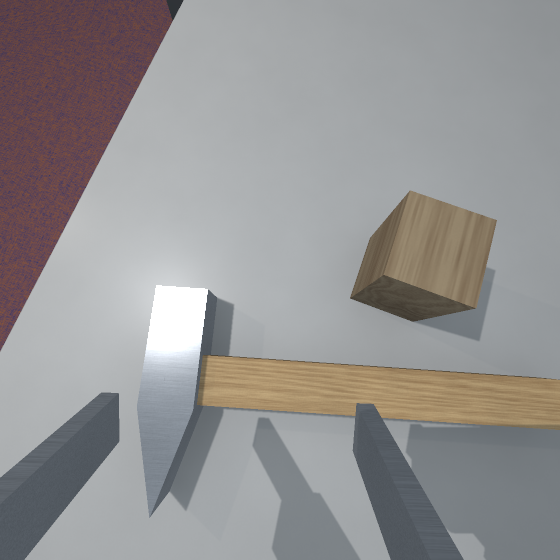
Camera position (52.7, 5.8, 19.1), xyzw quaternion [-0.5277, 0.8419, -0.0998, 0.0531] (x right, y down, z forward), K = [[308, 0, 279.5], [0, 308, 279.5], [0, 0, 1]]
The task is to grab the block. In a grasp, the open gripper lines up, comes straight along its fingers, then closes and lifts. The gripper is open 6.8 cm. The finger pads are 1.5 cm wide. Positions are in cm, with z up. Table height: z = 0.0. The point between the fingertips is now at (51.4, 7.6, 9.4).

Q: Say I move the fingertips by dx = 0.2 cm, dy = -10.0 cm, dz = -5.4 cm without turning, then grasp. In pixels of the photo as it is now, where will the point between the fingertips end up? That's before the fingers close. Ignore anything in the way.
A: (432, 297)

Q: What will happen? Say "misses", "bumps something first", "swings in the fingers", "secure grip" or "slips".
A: secure grip

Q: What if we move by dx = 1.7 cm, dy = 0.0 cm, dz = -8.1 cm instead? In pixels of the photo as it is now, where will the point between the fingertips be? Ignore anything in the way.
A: (242, 358)

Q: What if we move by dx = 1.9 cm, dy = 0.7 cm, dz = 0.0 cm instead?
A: (190, 372)
